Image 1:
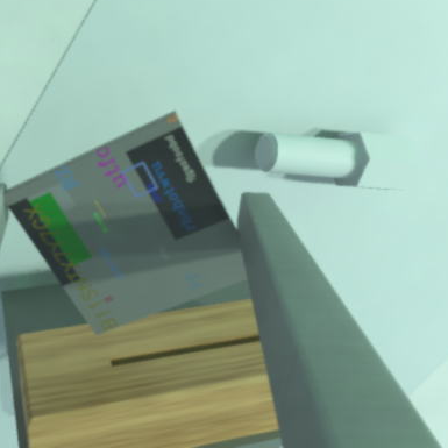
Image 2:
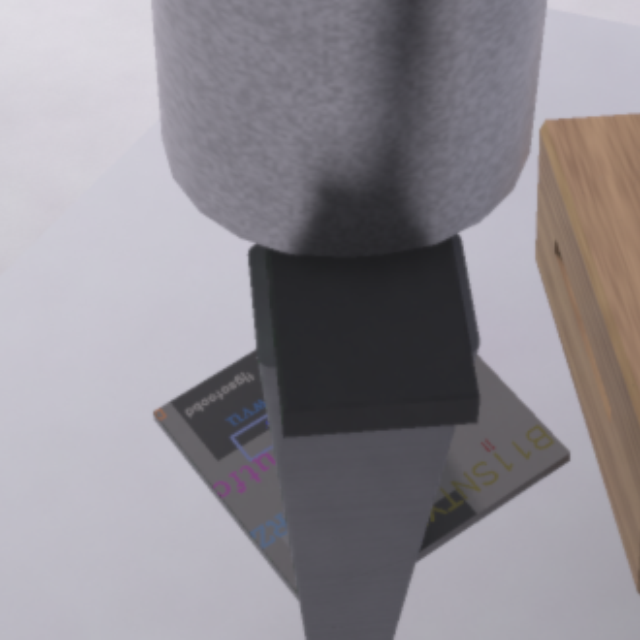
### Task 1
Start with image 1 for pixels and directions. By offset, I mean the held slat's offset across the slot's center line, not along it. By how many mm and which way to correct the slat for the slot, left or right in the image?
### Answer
6.7 mm right

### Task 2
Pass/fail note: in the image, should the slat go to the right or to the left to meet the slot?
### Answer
To the right

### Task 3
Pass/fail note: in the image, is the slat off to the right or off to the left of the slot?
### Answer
Off to the left

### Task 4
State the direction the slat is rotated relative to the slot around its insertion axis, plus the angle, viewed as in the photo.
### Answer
clockwise, 16°

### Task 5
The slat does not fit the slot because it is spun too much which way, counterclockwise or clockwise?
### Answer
clockwise

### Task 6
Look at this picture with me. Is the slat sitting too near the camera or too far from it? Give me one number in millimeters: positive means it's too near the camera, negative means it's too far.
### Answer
+3.1 mm

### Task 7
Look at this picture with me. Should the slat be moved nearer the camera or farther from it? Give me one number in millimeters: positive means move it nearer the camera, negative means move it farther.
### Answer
-3.1 mm

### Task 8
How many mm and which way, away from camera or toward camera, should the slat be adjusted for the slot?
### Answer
3.1 mm away from the camera.

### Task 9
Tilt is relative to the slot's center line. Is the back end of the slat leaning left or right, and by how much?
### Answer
Left, 30°
